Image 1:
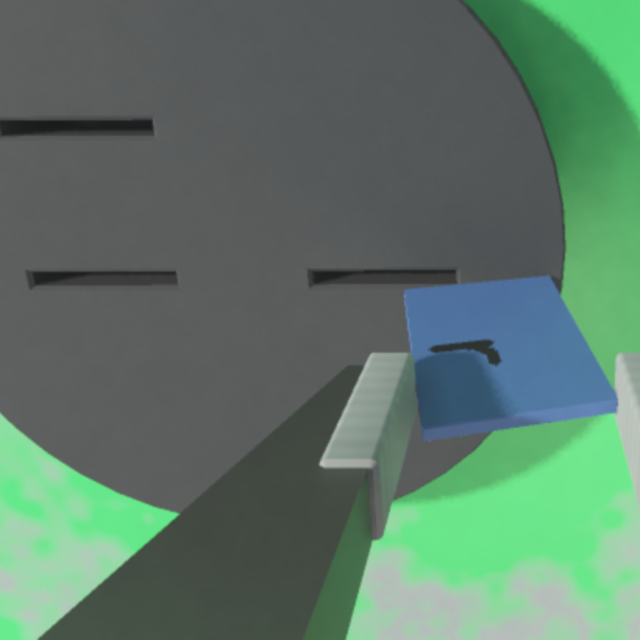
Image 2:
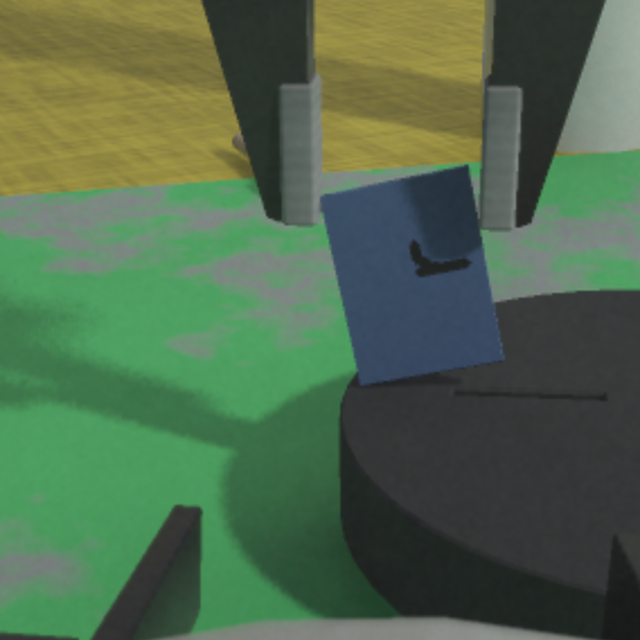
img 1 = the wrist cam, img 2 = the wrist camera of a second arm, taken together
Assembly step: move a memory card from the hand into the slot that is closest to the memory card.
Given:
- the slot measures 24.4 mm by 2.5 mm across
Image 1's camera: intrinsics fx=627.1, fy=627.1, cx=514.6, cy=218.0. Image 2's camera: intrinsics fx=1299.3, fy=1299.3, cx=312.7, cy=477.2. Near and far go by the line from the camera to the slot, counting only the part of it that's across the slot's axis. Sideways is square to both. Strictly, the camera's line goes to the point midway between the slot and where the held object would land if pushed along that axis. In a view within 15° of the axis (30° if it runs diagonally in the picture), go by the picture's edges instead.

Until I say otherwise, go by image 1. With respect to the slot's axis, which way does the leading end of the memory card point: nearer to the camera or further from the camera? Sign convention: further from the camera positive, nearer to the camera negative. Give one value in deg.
-4

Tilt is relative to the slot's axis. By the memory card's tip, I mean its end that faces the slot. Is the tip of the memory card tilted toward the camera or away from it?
toward

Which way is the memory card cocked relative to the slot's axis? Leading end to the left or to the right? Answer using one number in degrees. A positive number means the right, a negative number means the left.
-15

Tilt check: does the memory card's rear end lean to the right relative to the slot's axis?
yes

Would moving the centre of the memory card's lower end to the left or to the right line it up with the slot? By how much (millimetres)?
left, 15 mm

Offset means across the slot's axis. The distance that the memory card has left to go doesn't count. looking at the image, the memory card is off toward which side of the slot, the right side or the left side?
the right side
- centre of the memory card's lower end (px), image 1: (478, 287)
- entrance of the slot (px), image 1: (384, 278)
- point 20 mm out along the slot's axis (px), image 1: (354, 330)
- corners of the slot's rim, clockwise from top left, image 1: (311, 271), (456, 271), (456, 285), (312, 285)
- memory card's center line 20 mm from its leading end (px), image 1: (503, 360)
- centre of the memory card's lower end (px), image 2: (431, 372)
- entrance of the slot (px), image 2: (528, 393)
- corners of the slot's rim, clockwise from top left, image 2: (454, 387), (602, 392), (603, 399), (453, 393)
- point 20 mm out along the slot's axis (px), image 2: (536, 278)
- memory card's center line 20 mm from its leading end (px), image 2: (408, 254)
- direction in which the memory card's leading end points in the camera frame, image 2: [0.22, 0.92, 0.31]
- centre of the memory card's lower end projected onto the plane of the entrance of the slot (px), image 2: (431, 388)
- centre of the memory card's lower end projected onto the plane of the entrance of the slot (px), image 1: (479, 281)
